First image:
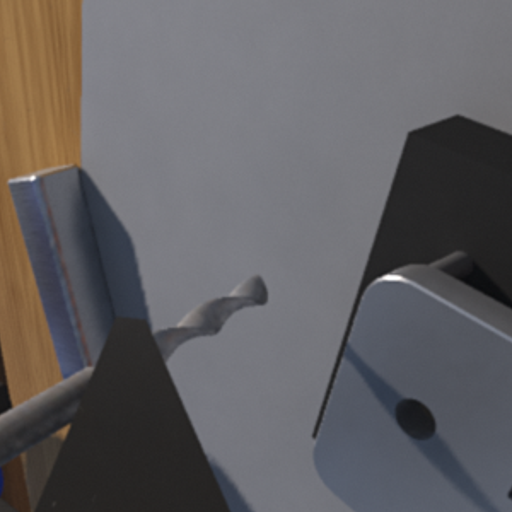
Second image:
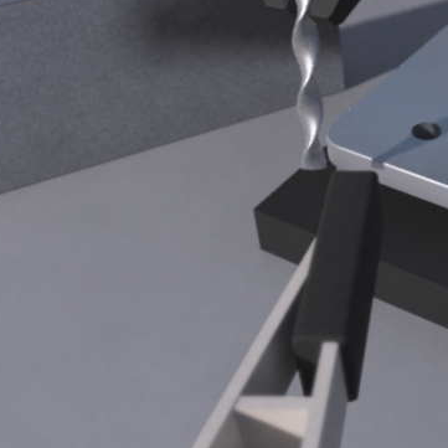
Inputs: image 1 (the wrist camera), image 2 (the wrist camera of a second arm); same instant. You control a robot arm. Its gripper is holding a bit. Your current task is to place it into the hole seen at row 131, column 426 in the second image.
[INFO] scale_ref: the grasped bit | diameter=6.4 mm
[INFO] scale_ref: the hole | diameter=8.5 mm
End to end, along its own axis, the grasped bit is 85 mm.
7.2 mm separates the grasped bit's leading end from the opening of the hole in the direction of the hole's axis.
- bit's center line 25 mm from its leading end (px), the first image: [182, 334]
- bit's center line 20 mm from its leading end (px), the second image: [309, 91]
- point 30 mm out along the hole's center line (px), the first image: [301, 491]
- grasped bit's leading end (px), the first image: [260, 288]
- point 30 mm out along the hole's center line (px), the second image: [424, 35]

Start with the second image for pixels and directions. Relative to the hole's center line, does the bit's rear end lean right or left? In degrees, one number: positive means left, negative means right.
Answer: -2

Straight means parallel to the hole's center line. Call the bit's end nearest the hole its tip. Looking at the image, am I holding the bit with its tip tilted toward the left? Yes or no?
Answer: Yes

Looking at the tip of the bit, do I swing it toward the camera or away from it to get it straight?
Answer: Away

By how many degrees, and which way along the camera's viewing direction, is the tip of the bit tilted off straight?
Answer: 12° toward the camera
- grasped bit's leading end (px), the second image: [313, 167]
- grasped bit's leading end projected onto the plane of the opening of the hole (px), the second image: [316, 189]

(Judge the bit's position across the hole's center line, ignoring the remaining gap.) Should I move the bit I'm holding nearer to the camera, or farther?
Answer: I should move it farther.
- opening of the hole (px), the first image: [414, 419]
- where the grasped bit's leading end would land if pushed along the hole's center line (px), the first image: [285, 277]
